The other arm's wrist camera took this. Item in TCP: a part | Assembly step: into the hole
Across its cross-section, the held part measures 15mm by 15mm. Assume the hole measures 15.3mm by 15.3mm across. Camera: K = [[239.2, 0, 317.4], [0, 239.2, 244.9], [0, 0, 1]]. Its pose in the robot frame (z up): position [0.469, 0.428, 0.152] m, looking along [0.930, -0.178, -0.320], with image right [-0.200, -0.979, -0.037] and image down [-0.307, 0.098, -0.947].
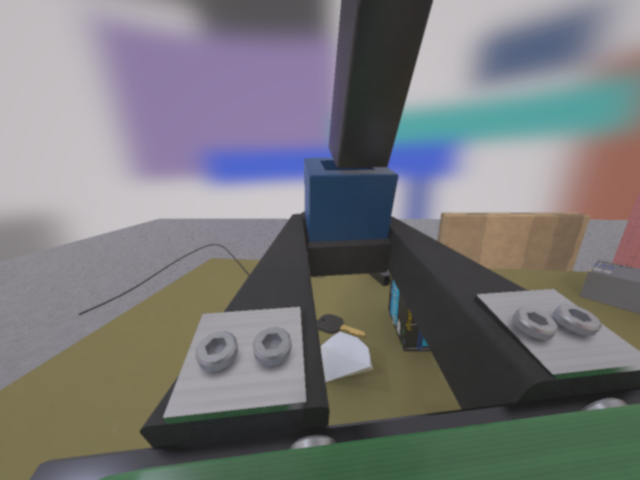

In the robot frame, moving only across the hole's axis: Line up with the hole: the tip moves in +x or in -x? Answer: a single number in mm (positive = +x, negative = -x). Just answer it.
5.6
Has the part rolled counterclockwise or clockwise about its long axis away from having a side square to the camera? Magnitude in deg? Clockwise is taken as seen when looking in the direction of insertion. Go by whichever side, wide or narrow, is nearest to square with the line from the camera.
19° counterclockwise
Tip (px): (356, 156)
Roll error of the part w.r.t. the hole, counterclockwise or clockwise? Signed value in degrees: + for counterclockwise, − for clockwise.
2
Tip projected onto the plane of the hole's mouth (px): (355, 168)
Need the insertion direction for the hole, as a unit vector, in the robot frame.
[0.21, 0.01, -0.98]
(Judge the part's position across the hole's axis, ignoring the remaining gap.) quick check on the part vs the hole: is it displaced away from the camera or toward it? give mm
toward the camera, 4.9 mm
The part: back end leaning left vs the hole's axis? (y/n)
No
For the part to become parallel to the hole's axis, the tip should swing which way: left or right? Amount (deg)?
4° right
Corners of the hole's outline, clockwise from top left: (319, 160), (362, 159), (375, 170), (325, 170)
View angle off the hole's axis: 78°
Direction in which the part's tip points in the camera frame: [-0.06, 0.72, 0.69]
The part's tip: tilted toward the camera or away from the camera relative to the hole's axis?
Away
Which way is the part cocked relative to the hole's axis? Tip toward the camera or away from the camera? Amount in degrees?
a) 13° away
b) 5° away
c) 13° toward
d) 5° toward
a
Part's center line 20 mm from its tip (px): (370, 75)
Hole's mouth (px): (345, 164)
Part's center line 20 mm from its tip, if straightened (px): (364, 74)
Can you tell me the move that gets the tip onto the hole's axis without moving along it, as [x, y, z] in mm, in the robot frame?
[5.6, 1.4, 1.2]
